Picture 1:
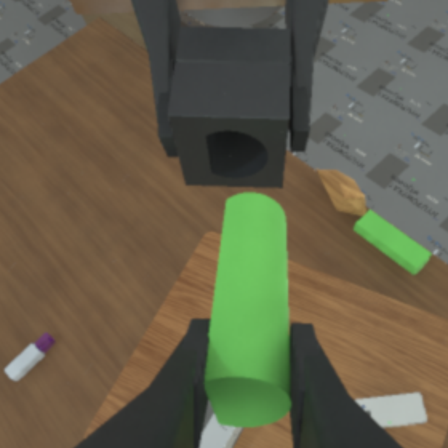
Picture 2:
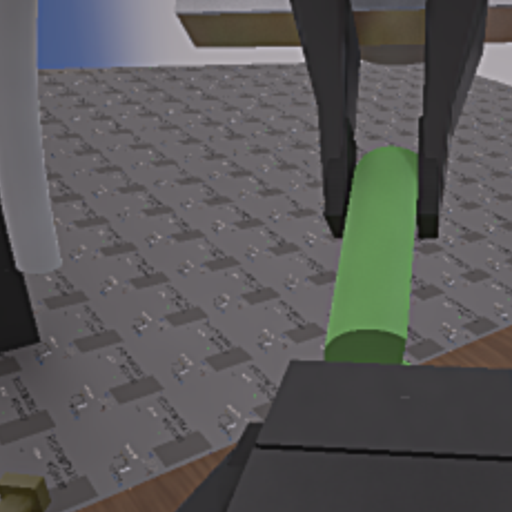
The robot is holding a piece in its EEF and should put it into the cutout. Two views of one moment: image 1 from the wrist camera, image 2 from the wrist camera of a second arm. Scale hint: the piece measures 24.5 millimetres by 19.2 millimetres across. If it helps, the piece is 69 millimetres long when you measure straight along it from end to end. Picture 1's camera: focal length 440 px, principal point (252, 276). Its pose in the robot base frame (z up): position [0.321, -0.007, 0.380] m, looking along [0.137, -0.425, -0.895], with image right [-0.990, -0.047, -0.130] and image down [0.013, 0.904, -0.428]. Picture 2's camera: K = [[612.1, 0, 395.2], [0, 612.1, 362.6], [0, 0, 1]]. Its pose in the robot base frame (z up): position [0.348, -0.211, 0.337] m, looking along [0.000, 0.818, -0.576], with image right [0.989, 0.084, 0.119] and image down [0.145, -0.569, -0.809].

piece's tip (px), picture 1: (250, 221)
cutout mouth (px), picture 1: (231, 156)
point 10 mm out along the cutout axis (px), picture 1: (229, 178)
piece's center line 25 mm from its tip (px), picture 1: (247, 272)
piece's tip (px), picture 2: (373, 361)
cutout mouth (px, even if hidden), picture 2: (400, 448)
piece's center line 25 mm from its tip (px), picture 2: (381, 285)
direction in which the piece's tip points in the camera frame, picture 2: [-0.07, 0.81, -0.59]
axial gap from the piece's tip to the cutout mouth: 29 mm
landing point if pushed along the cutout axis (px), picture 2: (357, 438)
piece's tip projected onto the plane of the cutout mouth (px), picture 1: (254, 153)

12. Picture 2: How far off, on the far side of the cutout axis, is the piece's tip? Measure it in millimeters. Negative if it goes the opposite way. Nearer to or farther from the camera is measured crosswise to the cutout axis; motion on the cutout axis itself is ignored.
-1

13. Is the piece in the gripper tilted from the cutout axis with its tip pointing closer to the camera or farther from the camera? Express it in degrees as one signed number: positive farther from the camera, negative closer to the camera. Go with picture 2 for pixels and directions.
21

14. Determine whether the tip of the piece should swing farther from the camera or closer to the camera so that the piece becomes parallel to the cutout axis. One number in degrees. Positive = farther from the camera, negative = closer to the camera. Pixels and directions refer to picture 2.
-21

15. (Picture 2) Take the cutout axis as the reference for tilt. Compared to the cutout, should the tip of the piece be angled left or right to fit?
Left.

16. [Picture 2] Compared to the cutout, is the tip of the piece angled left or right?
Right.

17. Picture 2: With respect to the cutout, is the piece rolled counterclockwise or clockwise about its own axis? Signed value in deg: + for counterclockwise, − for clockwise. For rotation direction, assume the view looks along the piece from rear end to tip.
7
